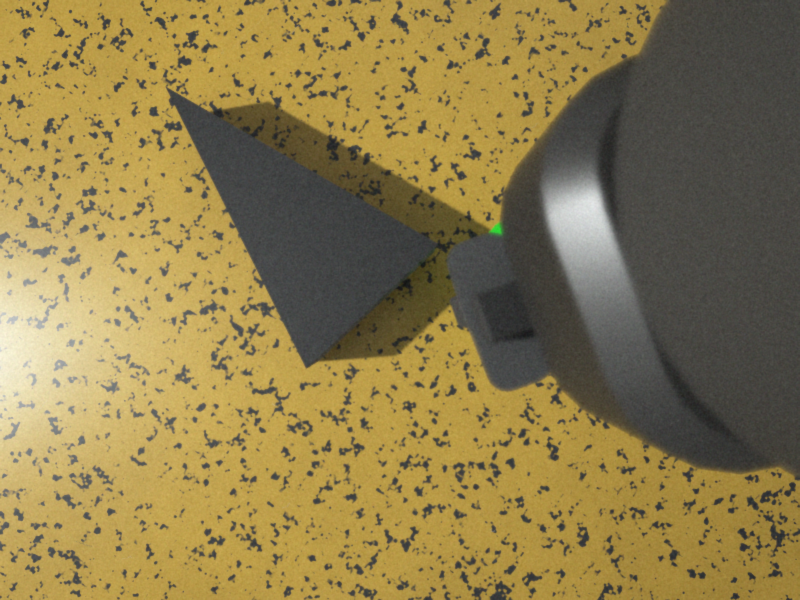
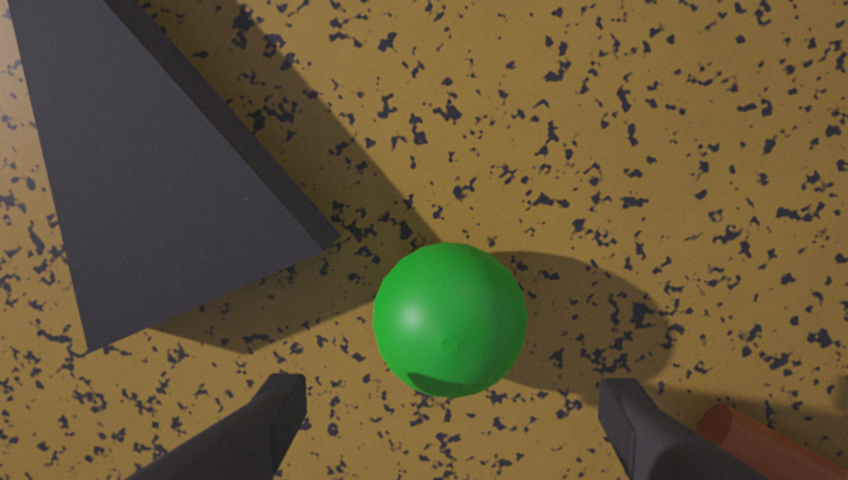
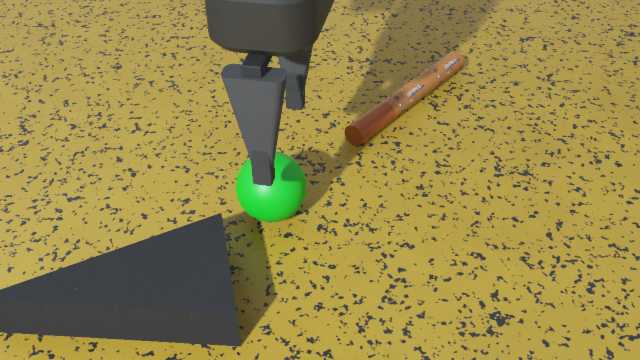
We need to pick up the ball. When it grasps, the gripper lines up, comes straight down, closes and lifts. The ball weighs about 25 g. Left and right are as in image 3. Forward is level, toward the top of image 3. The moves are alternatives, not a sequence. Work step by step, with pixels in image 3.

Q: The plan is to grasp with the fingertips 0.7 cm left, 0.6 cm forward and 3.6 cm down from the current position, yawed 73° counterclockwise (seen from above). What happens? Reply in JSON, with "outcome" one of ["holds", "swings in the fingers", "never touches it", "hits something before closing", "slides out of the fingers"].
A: Open fingertips: (228, 166) and (320, 198)
Their height above the table: 2.1 cm
Way in: clear.
The fingers overlap it by 2.2 cm from their tips.
Width at the pads: 4.2 cm
Once gripped, the pads press on it head-on.
Weight: about 25 g
Center of mass: (271, 186), 0.5 cm horizontally from the middle of where it's gripped
The pads can hold that.
Answer: {"outcome": "holds"}

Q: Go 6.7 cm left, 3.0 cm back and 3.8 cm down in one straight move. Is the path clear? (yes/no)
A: Path of the gripper's tip: (281, 140) to (164, 225)
Height above the table: 5.7 cm to 1.8 cm
After 6.7 cm, a finger hits the triangular block at (173, 250).
Answer: no
